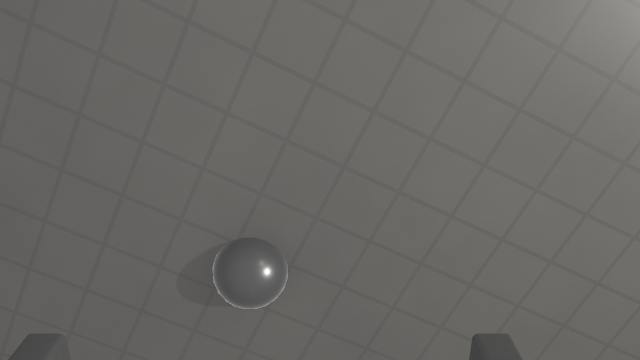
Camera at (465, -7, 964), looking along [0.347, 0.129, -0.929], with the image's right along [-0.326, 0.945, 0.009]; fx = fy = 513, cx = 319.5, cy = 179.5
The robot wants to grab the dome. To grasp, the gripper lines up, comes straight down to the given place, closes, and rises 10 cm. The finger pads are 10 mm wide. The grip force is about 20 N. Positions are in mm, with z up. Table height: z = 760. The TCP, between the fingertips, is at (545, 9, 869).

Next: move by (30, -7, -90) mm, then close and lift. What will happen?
The fingers miss it, and close on air.
